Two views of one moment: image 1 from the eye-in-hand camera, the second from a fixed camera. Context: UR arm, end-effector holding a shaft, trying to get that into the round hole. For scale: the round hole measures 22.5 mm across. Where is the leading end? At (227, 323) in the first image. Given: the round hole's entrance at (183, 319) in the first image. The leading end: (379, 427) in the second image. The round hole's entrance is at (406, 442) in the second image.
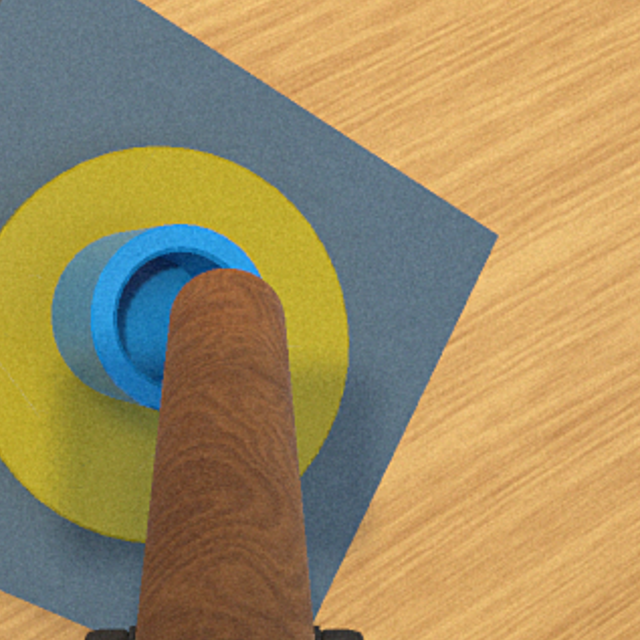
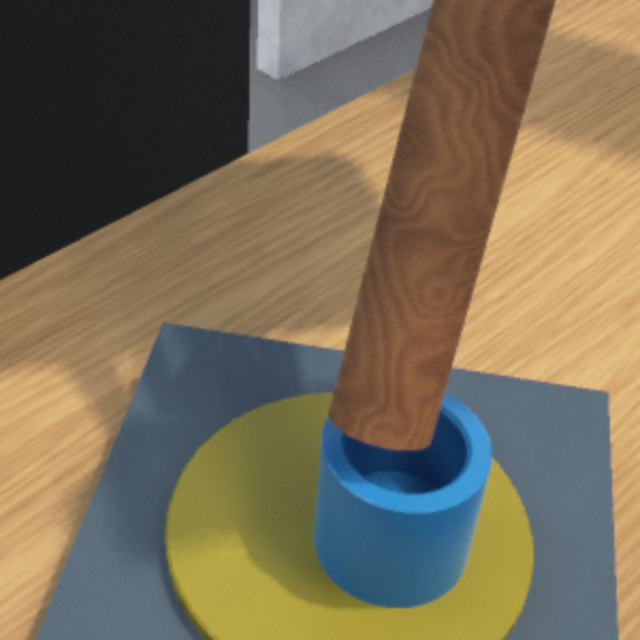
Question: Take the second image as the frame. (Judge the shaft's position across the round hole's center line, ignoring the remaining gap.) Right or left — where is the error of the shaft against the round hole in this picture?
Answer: Left
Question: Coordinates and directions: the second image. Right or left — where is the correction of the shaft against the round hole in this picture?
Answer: Right
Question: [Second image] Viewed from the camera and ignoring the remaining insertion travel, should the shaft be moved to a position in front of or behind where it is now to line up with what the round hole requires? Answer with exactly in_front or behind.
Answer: behind
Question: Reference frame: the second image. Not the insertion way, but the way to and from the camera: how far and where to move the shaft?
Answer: 2 mm farther from the camera
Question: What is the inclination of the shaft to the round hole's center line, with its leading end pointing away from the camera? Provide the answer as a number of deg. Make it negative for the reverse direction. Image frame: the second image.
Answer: -28
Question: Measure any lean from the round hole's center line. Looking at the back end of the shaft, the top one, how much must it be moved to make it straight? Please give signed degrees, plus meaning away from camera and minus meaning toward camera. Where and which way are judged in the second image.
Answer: -28°
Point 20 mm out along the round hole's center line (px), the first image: (223, 322)
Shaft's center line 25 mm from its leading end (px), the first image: (227, 387)
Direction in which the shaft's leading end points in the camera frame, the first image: [-0.04, -0.48, 0.88]
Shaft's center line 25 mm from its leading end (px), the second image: (414, 297)
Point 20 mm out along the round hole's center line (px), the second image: (419, 367)
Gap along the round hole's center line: 6 mm
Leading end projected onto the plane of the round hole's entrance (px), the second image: (376, 447)
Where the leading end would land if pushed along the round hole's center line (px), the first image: (216, 322)
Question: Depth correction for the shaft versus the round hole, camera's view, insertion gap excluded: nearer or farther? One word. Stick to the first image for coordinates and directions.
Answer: nearer
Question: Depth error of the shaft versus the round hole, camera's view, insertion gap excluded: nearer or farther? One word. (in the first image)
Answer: farther
